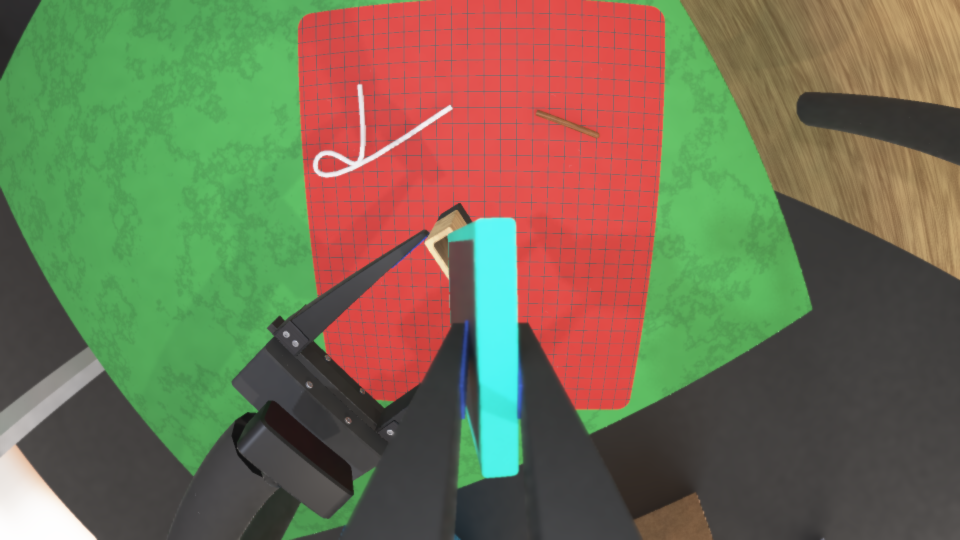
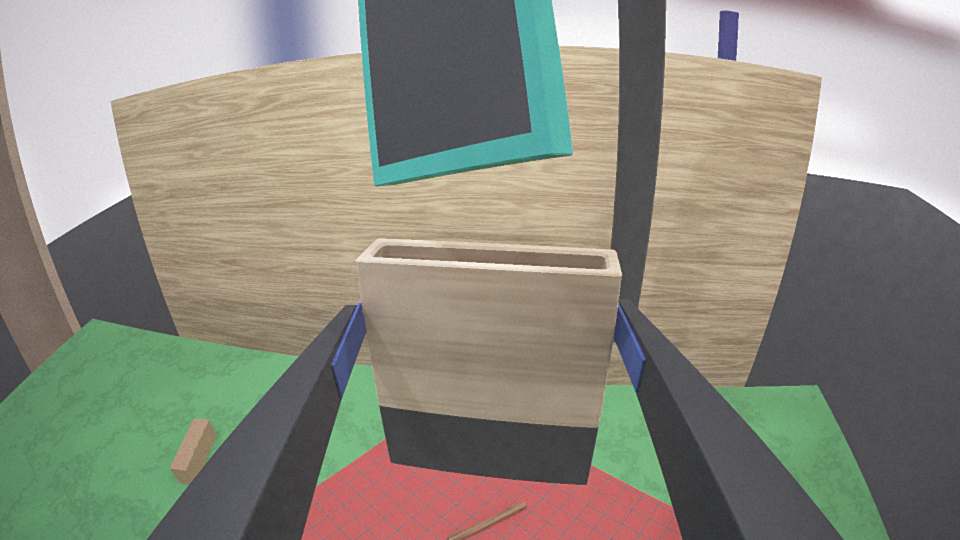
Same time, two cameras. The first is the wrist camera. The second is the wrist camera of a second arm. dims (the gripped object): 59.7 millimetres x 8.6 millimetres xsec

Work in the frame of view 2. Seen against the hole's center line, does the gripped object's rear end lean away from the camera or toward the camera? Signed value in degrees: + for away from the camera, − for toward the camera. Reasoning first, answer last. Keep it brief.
If it were straight, the gripped object would be seen about 78° from end-on
It's seen about 94° from end-on
Its rear end leans 94 - 78 = 16° away from the camera, so its tip points toward the camera
=> 16
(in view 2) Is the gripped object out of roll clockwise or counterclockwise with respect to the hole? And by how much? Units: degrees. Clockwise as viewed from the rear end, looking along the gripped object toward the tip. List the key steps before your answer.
Across its tip, its midline runs from (384, 185) to (564, 154)
Matched to the hole, that would run from (346, 188) to (583, 158)
So it's rolled about 31° clockwise
=> 31° clockwise
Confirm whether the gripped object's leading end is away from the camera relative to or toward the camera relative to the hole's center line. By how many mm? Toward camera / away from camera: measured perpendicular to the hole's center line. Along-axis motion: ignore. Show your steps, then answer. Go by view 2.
View 2: tip at (458, 171), hole at (487, 254)
View 1: tip at (458, 294), hole at (471, 287)
Let g be the gap along the axis, d the offset away from view 2's camera, and s the offset to the right in view 2
s ≈ -6.8 mm
In view 2 it looks 19.8 mm out along the axis: 0.92 g + 0.39 d + 0.01 s = 19.8
In view 1 it looks 4.4 mm out along the axis: 0.34 g - 0.72 d + 0.6 s = 4.4
Solving: g = 22.2 mm, d = -1.3 mm
=> 1.3 mm toward
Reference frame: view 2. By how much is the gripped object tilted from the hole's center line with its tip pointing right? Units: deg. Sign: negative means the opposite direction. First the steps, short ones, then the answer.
Tip at (458, 171)
30 mm back along its center line: (444, 53)
If it were straight, that would be at (454, 45)
The difference has a component of 11.1 px left
At about 4.25 px/mm, that's 11.1 / 4.25 = 2.6 mm
Its rear end leans asin(2.6 / 30) = 5° that way, so its tip points right
=> 5
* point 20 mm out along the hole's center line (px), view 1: (469, 301)
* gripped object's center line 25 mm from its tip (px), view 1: (462, 301)
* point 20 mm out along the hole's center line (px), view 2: (486, 178)
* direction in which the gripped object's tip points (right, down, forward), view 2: [0.11, 0.98, 0.14]
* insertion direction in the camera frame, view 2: [0.02, 0.91, 0.41]
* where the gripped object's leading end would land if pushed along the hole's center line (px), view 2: (461, 256)
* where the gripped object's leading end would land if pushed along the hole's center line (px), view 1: (461, 279)
